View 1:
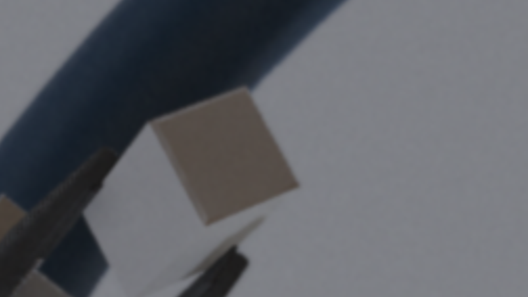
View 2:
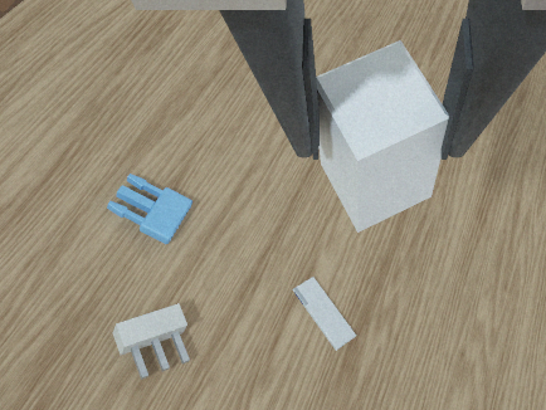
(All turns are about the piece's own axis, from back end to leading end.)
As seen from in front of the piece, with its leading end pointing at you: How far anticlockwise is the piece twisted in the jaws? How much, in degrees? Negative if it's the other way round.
-27.0
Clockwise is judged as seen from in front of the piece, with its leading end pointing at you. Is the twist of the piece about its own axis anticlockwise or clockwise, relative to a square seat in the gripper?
clockwise
